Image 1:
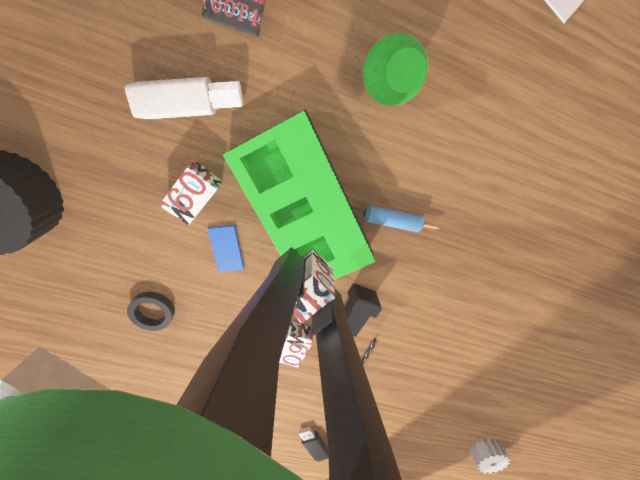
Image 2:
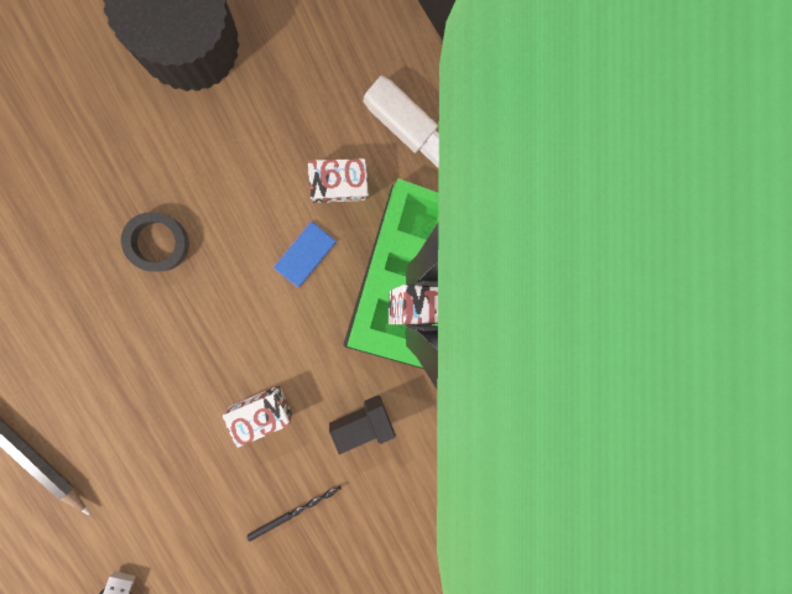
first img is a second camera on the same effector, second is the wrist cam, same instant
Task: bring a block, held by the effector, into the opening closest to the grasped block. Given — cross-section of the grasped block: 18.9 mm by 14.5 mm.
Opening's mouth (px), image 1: (313, 254)
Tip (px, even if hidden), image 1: (309, 269)
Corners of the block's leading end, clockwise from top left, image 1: (287, 271), (313, 249), (330, 267), (305, 288)
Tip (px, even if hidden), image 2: (409, 308)
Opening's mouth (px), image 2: (393, 318)
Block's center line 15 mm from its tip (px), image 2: (418, 306)
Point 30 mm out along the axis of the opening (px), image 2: (406, 317)
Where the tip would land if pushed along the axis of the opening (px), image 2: (395, 310)
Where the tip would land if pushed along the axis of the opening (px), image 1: (310, 248)

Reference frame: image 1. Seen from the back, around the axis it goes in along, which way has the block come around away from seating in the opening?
Counterclockwise

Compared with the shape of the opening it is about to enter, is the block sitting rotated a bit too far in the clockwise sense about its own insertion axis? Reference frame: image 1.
No

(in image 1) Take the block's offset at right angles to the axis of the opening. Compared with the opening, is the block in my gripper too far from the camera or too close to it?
It's too close to the camera.

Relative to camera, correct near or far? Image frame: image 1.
Far

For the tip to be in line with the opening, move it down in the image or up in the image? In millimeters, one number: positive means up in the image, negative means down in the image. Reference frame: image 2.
-4

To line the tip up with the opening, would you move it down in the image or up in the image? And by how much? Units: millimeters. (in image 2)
4 mm down
